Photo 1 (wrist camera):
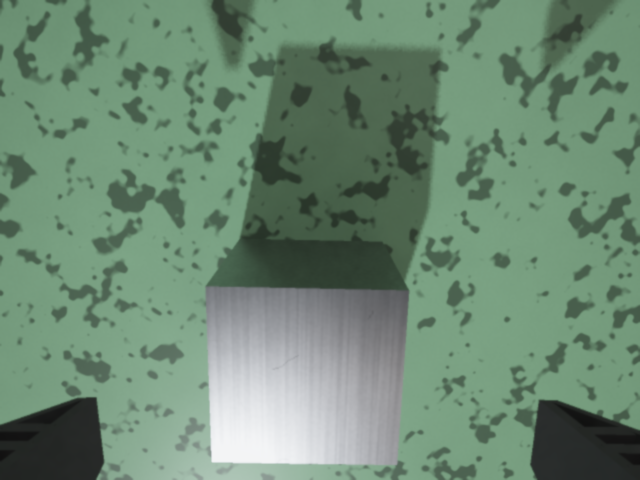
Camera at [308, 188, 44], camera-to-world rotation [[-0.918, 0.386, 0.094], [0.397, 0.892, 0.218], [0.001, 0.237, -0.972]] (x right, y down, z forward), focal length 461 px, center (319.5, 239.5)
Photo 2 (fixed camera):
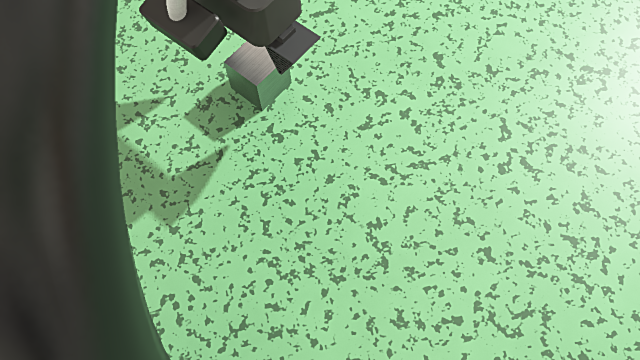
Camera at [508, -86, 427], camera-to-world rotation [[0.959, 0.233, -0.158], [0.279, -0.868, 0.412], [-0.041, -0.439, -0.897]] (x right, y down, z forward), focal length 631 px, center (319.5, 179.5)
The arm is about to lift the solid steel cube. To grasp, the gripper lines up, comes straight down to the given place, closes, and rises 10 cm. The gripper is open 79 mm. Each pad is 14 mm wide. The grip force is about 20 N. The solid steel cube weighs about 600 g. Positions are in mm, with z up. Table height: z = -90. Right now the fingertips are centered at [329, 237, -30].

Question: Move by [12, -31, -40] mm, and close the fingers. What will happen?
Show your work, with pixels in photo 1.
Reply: Open fingertips: [72, 249] and [382, 251]
Their height above the table: 20 mm
Way in: a finger hits the solid steel cube at [395, 290].
Answer: A finger hits the solid steel cube on the way in.
